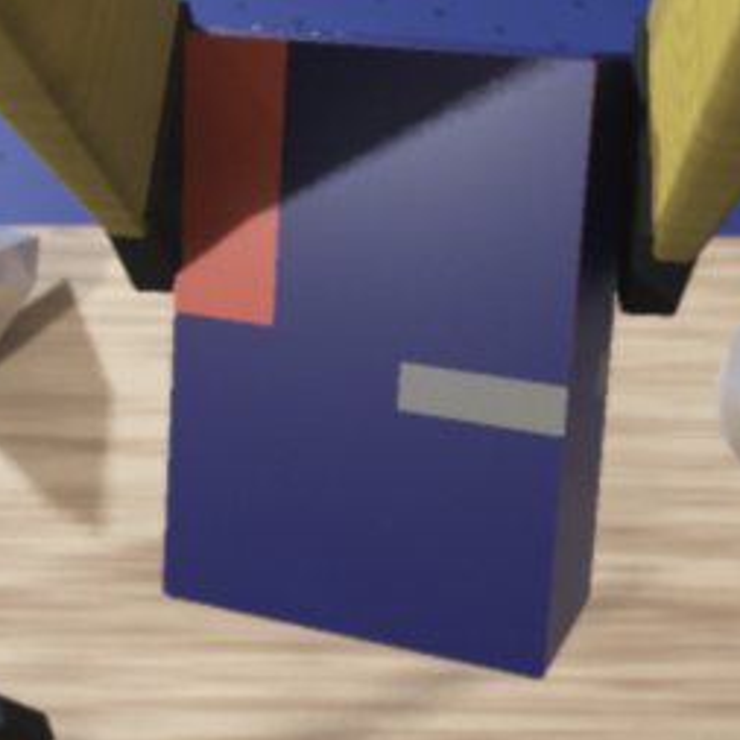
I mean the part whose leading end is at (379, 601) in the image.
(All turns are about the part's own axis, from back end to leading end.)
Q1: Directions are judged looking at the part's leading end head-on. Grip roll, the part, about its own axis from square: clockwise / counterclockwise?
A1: Counterclockwise
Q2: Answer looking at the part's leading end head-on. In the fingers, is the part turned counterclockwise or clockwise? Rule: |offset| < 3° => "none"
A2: Counterclockwise
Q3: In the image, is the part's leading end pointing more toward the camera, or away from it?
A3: Away
